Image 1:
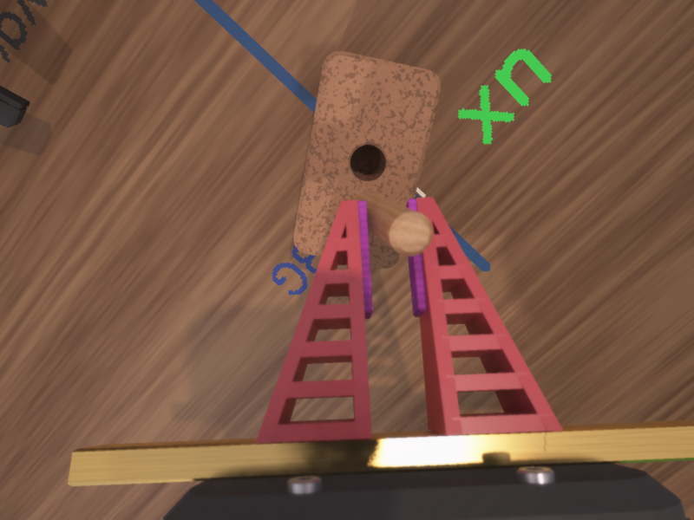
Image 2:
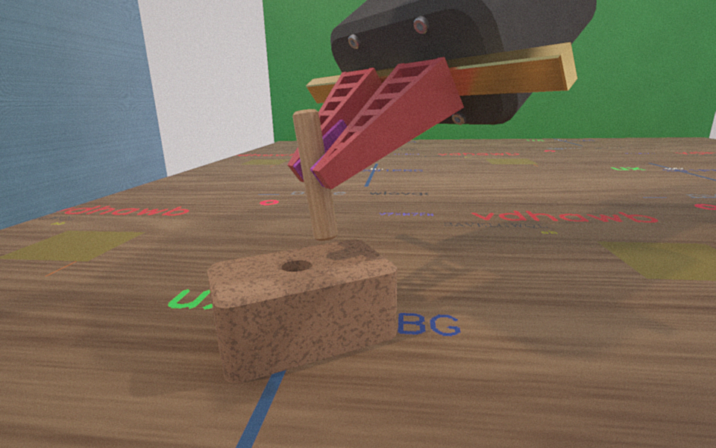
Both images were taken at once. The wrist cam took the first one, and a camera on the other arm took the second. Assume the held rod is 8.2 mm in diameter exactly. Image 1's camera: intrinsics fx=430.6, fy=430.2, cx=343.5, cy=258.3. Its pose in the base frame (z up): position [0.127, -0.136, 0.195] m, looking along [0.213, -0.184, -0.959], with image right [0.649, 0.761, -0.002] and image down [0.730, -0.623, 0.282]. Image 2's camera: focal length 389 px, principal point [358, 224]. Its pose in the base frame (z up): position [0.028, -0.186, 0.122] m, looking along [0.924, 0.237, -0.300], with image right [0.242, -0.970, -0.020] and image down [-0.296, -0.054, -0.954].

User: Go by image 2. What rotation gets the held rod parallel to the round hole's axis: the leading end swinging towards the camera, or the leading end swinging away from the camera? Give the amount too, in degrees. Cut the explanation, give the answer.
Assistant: 7° away

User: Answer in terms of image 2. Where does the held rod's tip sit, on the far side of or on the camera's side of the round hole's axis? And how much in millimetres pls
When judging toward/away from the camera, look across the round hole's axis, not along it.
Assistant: 4 mm to the far side

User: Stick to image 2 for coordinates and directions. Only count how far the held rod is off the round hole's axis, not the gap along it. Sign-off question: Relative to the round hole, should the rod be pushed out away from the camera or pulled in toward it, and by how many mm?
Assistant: In toward the camera, 4 mm

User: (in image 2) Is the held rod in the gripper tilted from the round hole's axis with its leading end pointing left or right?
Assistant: right

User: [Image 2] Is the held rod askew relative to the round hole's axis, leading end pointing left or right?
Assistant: right
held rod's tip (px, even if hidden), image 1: [365, 206]
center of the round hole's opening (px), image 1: [368, 163]
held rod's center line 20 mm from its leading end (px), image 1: [383, 217]
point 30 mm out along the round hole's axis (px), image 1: [375, 173]
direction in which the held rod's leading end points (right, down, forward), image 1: [-0.16, -0.24, 0.96]
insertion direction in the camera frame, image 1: [0.00, -0.28, 0.96]
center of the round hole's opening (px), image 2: [296, 264]
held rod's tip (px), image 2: [326, 238]
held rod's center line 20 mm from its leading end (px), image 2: [316, 179]
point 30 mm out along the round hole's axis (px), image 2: [290, 173]
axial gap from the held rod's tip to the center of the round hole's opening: 7 mm
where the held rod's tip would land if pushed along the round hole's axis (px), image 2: [327, 257]
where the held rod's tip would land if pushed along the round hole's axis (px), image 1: [364, 203]
